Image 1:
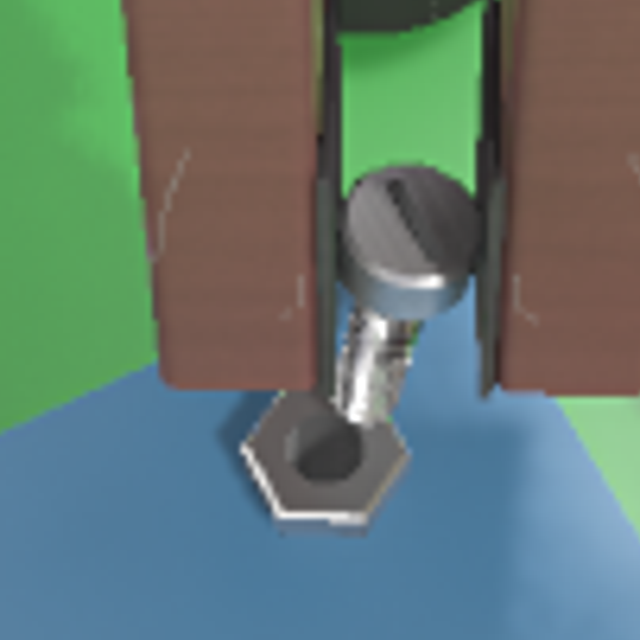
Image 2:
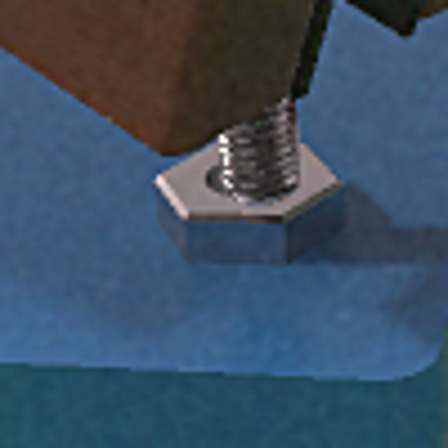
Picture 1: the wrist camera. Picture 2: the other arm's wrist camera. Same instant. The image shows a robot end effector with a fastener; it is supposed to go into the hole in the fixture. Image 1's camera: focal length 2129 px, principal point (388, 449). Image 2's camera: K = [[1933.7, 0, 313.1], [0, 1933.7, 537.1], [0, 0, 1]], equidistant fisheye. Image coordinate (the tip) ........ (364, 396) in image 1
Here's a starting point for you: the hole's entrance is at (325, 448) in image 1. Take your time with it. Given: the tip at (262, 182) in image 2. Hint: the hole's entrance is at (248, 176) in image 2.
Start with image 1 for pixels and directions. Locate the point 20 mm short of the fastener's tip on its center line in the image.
(406, 248)

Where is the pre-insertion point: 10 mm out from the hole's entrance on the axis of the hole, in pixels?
(323, 389)

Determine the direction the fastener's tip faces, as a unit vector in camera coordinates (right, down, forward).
[-0.14, 0.45, 0.88]

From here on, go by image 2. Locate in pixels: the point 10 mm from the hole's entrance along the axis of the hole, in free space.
(240, 34)

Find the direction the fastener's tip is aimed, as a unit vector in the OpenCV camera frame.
[0.06, 0.69, 0.72]

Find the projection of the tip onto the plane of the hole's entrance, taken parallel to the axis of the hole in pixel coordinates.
(263, 207)

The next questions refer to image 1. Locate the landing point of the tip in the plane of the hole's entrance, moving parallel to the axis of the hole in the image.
(364, 406)

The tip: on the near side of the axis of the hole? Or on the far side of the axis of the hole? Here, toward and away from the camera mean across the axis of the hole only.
Far side

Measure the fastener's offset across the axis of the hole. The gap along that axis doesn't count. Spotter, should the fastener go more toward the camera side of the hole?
Yes

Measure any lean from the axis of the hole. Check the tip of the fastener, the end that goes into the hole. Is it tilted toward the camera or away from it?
Toward the camera
